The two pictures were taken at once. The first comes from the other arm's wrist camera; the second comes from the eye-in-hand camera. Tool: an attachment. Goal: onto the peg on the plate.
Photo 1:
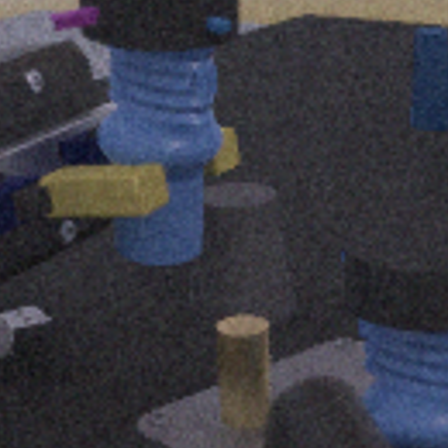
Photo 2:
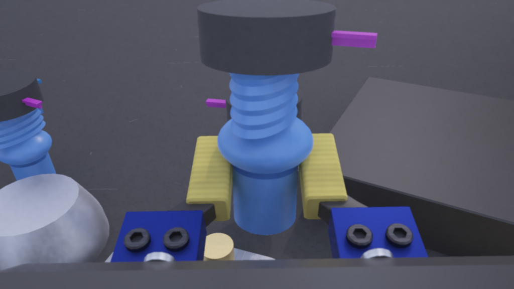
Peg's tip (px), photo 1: (242, 325)
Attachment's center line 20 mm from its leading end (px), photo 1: (159, 154)
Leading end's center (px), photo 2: (264, 215)
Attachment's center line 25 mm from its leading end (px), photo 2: (265, 135)
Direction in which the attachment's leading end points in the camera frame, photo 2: [0.00, 0.89, 0.45]
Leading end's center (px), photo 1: (158, 248)
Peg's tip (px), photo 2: (216, 245)
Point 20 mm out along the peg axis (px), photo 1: (237, 235)
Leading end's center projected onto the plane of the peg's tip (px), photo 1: (165, 346)
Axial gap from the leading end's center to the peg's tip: 21.3 mm
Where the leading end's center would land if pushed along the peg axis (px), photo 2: (266, 266)

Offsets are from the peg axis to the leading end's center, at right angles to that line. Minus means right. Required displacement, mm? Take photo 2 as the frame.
15.2 mm

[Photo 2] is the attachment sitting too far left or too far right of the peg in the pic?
too far right

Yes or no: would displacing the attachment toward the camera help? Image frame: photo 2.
No

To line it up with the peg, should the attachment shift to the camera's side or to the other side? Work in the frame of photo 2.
the other side

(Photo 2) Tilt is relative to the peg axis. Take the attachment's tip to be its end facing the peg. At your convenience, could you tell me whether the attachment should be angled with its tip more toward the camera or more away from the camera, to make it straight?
Away

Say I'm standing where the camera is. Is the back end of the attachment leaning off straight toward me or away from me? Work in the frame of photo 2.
Away
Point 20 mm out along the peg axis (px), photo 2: (210, 199)

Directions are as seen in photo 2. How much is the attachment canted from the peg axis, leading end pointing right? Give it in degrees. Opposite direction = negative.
-2

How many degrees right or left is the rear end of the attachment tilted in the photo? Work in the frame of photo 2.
2° right.
